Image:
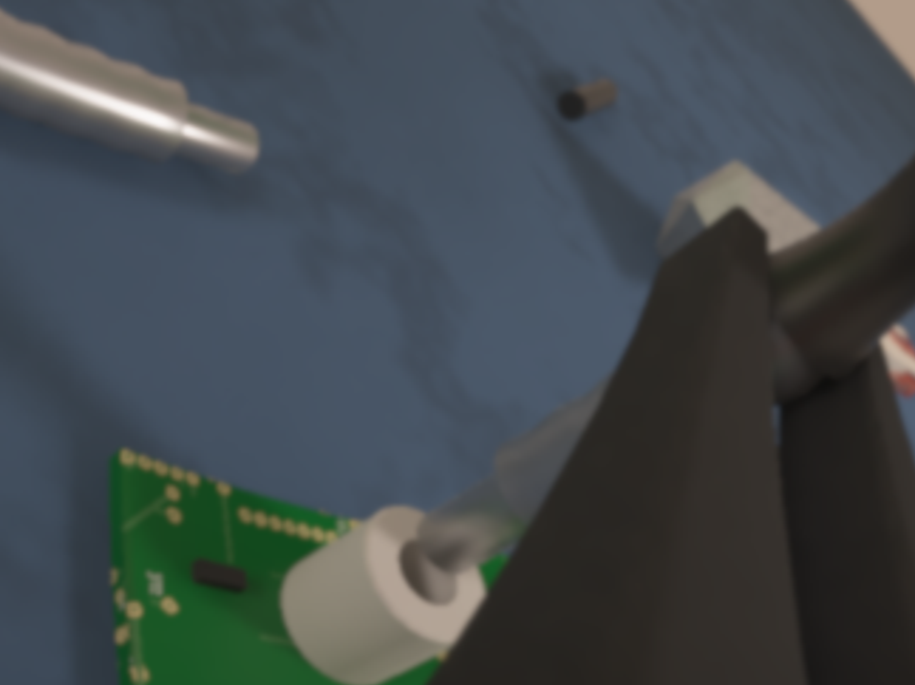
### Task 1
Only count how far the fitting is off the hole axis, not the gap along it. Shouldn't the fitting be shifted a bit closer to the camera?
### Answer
Yes
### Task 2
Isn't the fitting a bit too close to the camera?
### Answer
No
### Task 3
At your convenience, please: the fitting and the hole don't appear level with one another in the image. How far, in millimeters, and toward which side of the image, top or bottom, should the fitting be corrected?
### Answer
Toward the bottom, 2 mm
